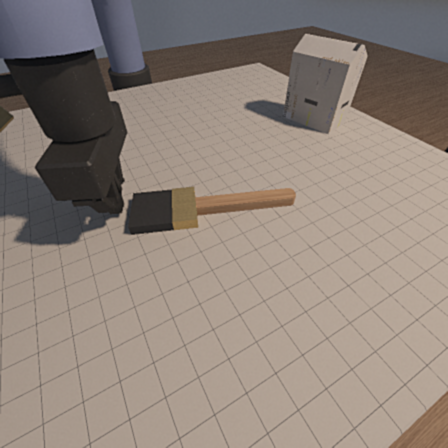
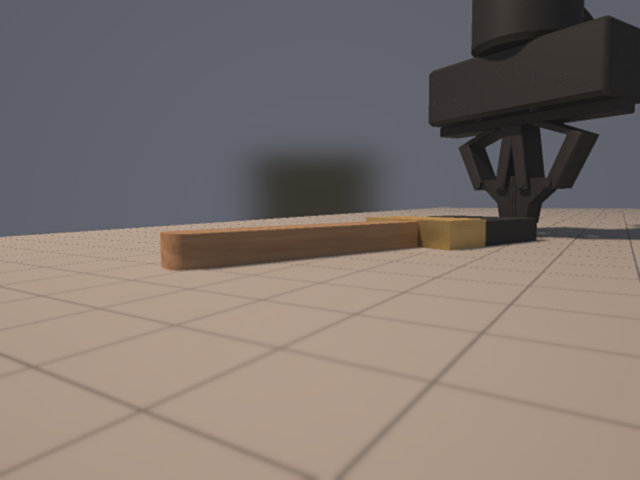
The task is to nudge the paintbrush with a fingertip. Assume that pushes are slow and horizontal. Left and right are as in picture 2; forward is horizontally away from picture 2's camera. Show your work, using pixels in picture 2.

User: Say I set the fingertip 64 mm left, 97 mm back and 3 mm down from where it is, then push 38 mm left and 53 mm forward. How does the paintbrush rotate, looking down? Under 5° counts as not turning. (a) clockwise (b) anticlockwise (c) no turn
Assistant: Center of mass: (404, 232)
Path: (458, 247) to (346, 236)
Looking along the push, its line passes 22 mm left of the center of mass.
Pushing on the left turns it clockwise.
Answer: a
